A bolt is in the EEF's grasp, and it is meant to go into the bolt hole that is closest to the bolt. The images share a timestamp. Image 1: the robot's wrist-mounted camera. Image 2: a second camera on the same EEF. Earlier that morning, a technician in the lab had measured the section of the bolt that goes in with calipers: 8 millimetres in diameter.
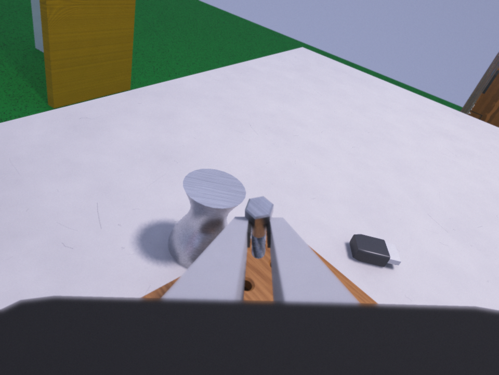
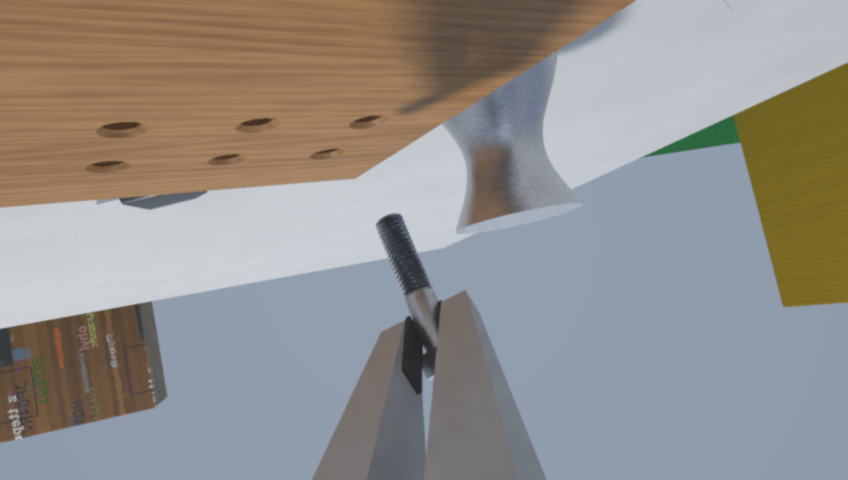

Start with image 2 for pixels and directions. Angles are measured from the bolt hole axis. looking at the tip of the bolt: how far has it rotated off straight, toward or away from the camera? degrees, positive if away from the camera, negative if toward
+18.5°
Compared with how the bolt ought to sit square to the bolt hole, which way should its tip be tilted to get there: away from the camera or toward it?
Toward it
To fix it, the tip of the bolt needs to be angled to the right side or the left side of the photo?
It needs to be angled to the right side.
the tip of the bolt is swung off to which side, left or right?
left
